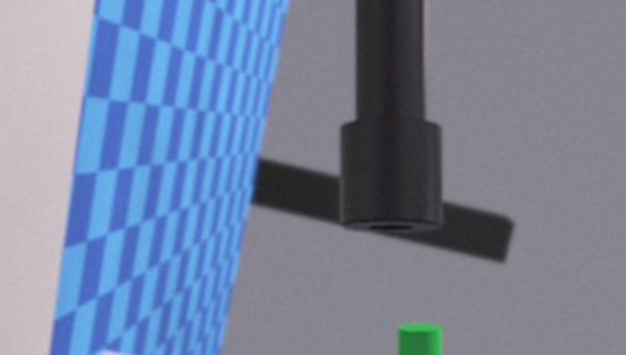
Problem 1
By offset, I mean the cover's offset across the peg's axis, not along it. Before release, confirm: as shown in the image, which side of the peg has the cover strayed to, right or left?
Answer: Left
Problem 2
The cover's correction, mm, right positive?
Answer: 3.3 mm
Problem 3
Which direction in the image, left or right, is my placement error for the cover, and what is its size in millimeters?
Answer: Left, 3.3 mm
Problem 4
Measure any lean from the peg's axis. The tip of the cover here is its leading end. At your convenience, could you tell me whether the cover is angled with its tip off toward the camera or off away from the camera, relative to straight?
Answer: Toward
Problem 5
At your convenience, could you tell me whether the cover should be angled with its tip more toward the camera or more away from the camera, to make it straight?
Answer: Away
